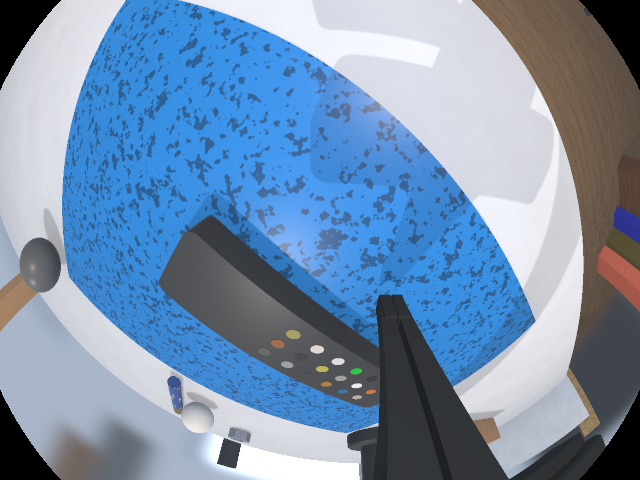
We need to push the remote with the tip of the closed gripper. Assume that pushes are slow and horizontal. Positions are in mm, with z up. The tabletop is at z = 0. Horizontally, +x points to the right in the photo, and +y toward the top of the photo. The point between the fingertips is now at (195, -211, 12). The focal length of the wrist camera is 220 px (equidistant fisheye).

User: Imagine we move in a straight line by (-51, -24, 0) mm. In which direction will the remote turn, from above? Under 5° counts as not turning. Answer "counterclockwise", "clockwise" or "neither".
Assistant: counterclockwise

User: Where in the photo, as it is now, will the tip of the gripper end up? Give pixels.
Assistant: (283, 334)

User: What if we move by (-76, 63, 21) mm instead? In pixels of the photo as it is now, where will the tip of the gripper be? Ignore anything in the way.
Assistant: (167, 170)

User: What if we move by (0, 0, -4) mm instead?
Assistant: (386, 296)

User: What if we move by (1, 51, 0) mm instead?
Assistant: (410, 191)

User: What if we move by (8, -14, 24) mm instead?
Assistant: (410, 360)

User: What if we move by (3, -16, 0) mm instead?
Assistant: (387, 325)
